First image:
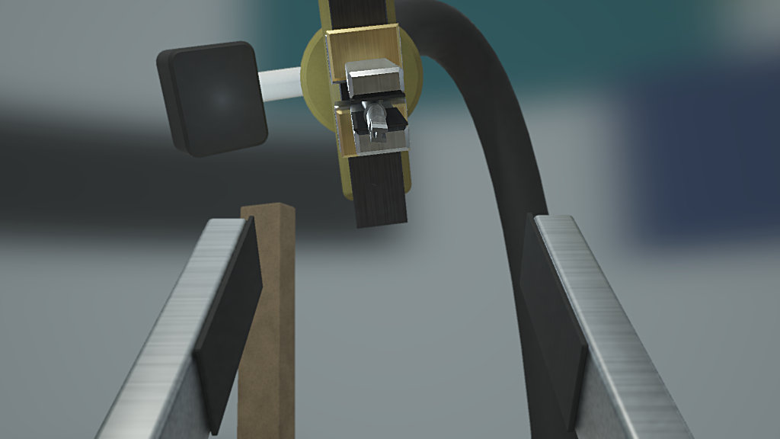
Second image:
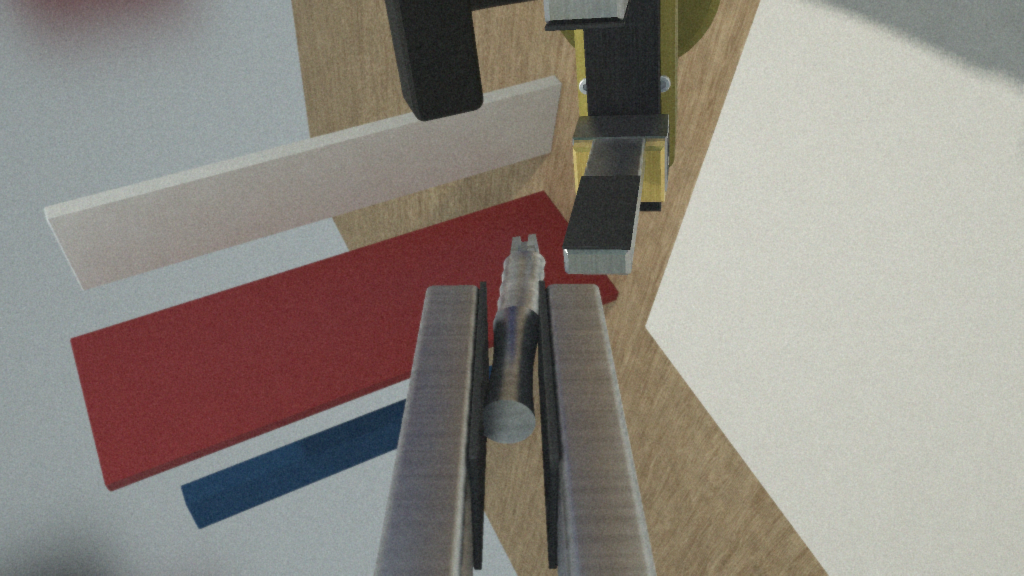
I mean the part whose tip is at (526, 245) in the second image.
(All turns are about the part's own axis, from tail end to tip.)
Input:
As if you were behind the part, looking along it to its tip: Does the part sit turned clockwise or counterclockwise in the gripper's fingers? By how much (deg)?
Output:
counterclockwise, 11.0 deg

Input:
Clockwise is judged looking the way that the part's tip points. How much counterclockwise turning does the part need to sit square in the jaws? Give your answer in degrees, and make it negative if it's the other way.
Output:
-11.0
